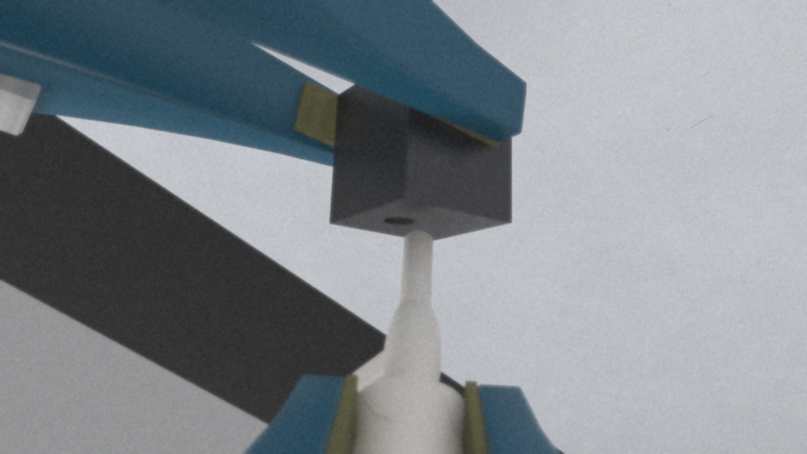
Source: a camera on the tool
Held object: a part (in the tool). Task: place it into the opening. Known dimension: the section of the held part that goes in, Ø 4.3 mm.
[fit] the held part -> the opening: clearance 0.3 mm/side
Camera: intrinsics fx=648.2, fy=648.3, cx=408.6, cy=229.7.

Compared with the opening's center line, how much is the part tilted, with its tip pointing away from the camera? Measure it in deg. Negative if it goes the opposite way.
33
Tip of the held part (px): (418, 240)
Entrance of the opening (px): (399, 221)
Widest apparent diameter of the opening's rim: 33 px
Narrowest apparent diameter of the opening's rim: 8 px
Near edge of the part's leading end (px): (419, 229)
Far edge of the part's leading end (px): (417, 250)
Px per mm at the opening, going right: 6.8
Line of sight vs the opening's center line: 77 degrees
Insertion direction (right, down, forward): [0.03, -0.98, 0.22]
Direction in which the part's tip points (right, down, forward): [0.05, -0.70, 0.71]
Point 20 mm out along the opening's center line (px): (394, 359)
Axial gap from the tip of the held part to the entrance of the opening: 2.8 mm
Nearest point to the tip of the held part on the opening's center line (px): (398, 239)
